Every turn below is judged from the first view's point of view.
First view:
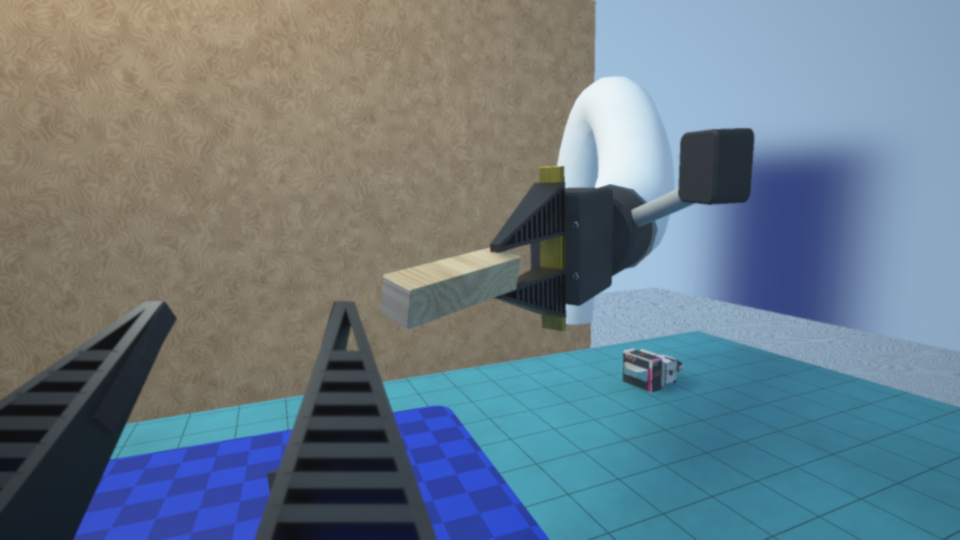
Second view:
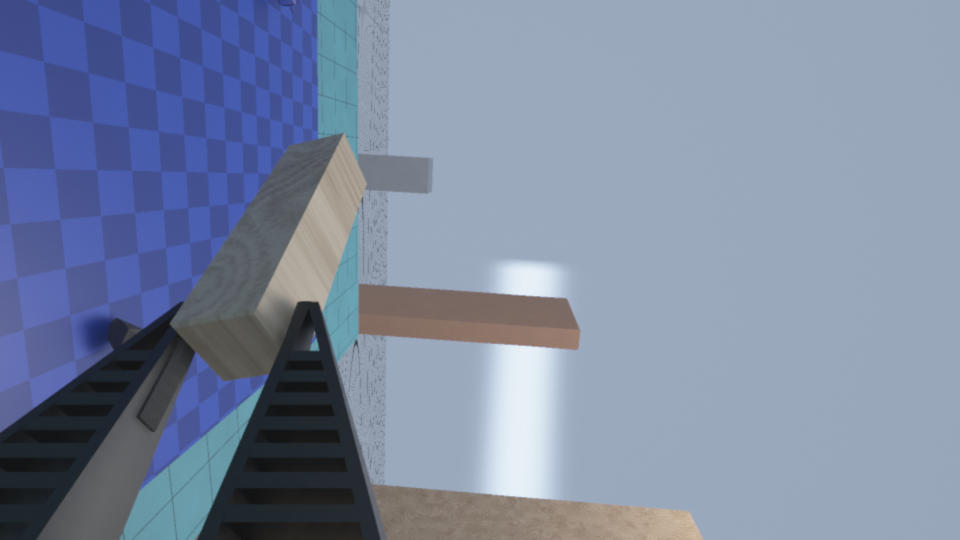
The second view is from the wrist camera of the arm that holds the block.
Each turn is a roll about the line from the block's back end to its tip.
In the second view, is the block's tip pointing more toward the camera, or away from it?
Away

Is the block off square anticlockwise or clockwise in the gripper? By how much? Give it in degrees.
13° clockwise

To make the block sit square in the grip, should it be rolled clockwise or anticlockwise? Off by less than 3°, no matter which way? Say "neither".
Anticlockwise
